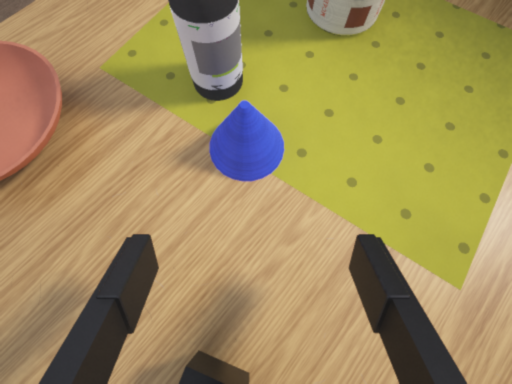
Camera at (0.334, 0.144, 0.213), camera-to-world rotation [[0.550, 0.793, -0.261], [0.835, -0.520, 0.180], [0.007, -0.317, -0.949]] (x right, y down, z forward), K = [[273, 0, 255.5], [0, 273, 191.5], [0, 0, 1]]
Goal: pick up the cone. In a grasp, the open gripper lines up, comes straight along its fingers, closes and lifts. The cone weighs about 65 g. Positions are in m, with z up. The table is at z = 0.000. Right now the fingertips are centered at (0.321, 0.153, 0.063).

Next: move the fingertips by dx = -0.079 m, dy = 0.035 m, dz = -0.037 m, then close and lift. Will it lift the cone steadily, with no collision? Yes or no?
No

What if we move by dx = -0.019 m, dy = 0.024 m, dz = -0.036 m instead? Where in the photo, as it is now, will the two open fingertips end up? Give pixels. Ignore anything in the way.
(192, 214) and (343, 214)

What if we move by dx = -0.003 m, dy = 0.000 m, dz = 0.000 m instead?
(152, 246) and (347, 246)

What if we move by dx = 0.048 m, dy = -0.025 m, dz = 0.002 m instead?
(152, 368) and (378, 367)
